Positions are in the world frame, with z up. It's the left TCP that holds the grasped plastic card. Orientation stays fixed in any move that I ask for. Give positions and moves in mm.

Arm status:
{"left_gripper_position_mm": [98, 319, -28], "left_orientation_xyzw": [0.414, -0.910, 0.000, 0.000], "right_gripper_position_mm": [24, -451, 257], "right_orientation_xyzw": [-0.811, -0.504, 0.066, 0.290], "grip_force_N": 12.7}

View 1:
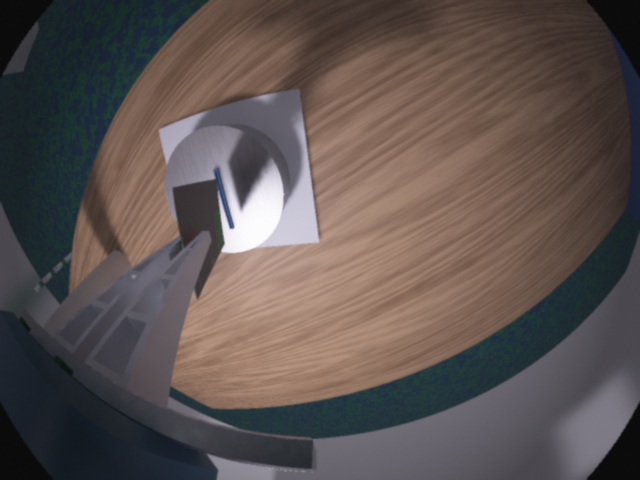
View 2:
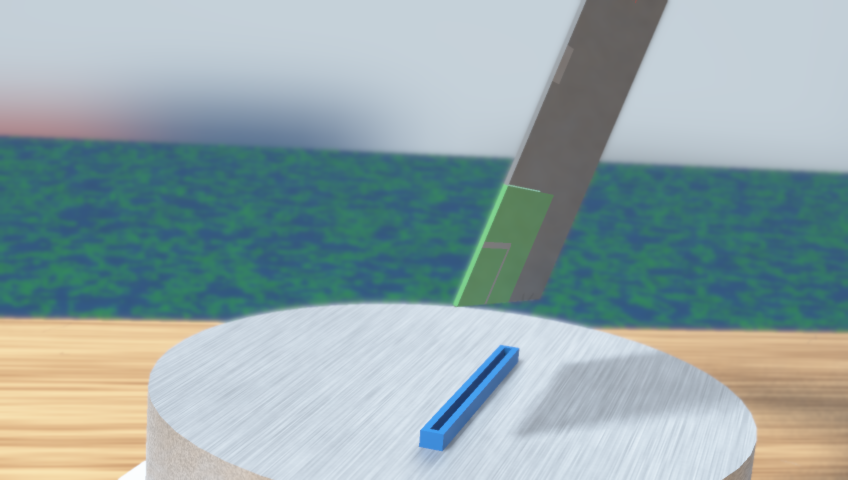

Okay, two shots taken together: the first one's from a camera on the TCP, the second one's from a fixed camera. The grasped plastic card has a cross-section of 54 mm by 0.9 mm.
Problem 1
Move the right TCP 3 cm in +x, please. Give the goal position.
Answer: [54, -451, 257]
